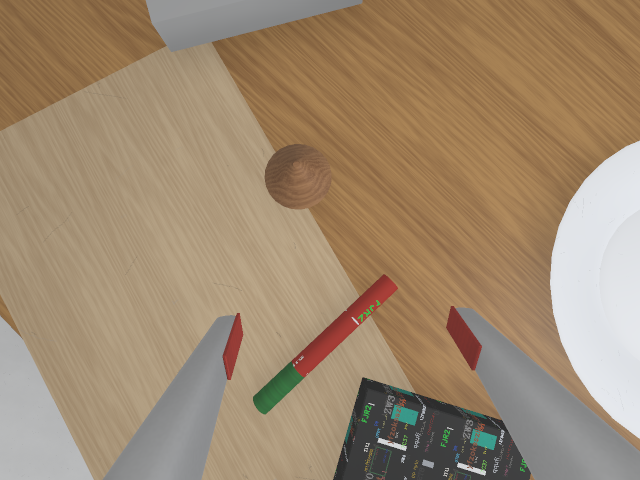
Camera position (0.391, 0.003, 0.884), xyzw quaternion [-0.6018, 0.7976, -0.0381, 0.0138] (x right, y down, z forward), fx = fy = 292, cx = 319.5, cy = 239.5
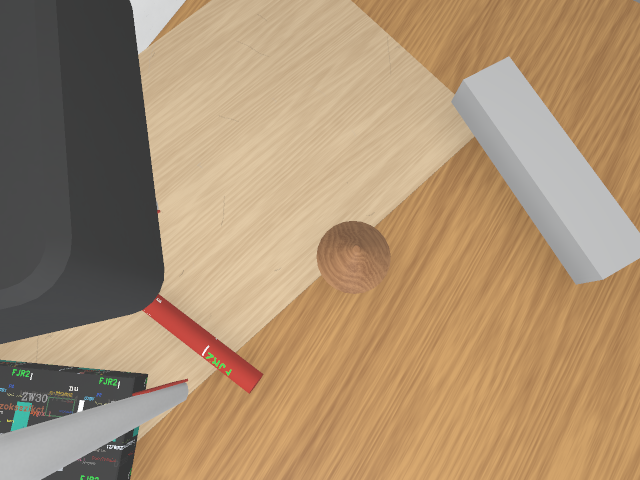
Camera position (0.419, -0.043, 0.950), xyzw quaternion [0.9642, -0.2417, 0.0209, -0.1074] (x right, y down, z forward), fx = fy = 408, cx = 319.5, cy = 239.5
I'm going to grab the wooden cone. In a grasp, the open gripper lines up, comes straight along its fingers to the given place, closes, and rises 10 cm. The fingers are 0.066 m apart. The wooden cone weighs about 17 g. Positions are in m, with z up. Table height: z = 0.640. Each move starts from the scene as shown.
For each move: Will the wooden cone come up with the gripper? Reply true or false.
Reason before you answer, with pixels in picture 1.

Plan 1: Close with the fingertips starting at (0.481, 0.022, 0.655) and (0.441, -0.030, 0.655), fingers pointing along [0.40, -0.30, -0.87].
Open fingertips: (259, 160) and (336, 190)
Their height above the table: 0.015 m
Way in: clear.
The fingers overlap it by 0.011 m from their tips.
They meet a corner or a slope.
That's too steep for friction to hold.
Answer: false

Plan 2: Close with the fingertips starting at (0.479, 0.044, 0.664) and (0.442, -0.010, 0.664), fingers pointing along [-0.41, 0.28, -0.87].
Open fingertips: (229, 166) and (311, 194)
Their height above the table: 0.024 m
Way in: clear.
Between the pads: nothing. They close 0.002 m to the side of it.
Answer: false
